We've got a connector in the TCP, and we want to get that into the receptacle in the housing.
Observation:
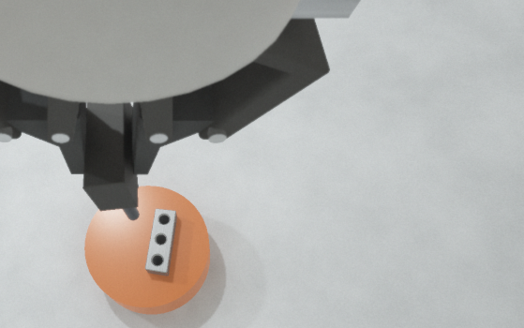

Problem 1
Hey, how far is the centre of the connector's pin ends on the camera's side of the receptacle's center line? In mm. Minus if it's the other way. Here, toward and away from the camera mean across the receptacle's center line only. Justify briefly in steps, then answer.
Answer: Leading end at (132, 186), receptacle at (160, 239)
Gap along the axis ≈ 77.2 mm
Pushed straight in, it lands at (158, 246)
Its miss has a component of 6.0 px closer to the camera
Scale that way ≈ 1.73 px/mm
Offset = 6.0 / 1.73 = 3.5 mm
=> 3.5

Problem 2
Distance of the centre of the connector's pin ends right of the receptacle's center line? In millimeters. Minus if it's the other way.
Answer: -2.6

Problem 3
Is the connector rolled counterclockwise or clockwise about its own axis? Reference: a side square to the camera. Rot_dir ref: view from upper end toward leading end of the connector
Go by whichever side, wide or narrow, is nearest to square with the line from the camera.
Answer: Clockwise

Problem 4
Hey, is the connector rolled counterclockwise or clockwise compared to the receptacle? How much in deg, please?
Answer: Counterclockwise, 12 degrees

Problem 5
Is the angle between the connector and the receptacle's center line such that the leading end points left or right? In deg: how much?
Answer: Right, 3 degrees

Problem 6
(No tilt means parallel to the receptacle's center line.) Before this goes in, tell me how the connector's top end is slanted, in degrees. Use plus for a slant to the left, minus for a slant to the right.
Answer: +3°

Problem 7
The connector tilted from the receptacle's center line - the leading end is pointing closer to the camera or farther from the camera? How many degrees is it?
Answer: Closer, 2 degrees

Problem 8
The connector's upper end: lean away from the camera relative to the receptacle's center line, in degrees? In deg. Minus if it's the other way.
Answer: 2

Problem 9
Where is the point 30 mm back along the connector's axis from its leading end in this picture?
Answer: (111, 146)

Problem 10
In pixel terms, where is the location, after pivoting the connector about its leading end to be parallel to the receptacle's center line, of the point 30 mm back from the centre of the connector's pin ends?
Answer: (116, 148)
